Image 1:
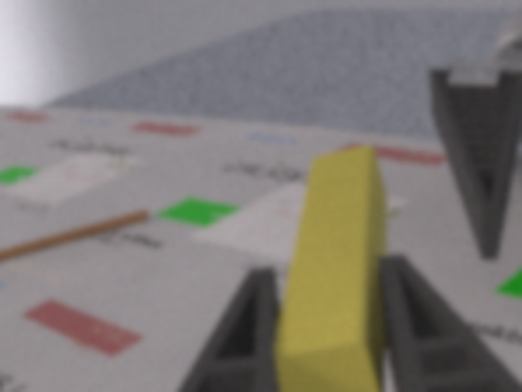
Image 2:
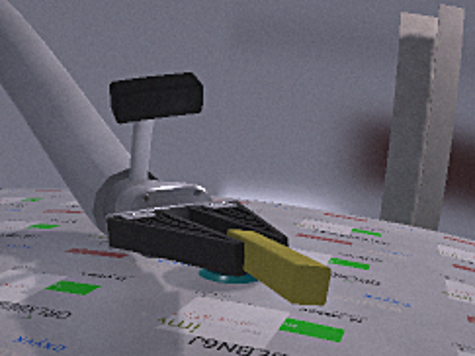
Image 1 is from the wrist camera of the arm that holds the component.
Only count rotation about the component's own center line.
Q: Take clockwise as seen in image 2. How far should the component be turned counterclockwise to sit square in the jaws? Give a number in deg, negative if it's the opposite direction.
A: 10

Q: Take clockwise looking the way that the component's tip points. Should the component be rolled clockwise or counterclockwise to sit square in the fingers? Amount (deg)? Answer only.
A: Clockwise, 10°
